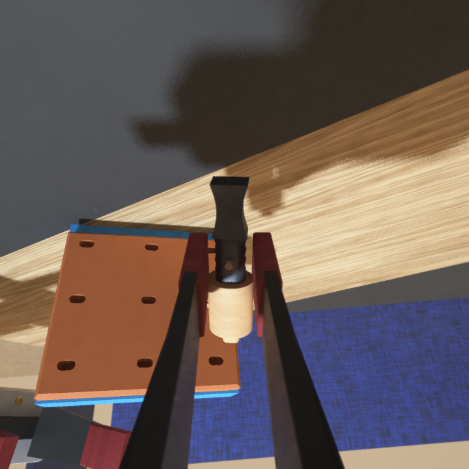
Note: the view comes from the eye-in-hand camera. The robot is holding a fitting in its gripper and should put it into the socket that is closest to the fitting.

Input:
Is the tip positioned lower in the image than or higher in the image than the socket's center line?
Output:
Higher
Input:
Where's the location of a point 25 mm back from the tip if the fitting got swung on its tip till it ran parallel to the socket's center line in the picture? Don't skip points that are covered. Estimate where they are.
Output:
(247, 321)
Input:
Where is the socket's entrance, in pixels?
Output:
(216, 360)
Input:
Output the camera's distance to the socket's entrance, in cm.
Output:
17.2 cm
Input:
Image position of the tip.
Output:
(230, 339)
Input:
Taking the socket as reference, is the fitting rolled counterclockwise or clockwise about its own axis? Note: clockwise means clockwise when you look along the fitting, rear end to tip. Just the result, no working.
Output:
Clockwise
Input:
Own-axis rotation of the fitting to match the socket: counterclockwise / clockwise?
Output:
Counterclockwise
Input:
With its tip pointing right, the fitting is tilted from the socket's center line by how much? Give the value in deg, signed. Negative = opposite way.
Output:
+12
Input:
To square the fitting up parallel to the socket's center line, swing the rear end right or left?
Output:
Right
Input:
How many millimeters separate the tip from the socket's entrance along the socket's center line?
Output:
30 mm
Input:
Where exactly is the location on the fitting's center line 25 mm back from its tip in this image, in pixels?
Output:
(230, 289)
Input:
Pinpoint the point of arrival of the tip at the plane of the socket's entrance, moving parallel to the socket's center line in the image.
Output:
(216, 354)
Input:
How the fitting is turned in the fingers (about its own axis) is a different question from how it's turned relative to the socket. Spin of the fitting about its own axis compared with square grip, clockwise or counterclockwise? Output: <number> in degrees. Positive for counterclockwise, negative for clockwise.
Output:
-6
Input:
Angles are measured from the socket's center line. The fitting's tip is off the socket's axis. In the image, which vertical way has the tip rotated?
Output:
Down
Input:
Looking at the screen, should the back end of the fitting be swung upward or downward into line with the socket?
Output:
downward
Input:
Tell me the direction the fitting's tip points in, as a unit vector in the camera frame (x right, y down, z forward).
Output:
[0.00, 0.89, 0.46]
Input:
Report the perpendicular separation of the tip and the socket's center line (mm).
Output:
3
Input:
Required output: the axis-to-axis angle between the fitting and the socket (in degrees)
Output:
34
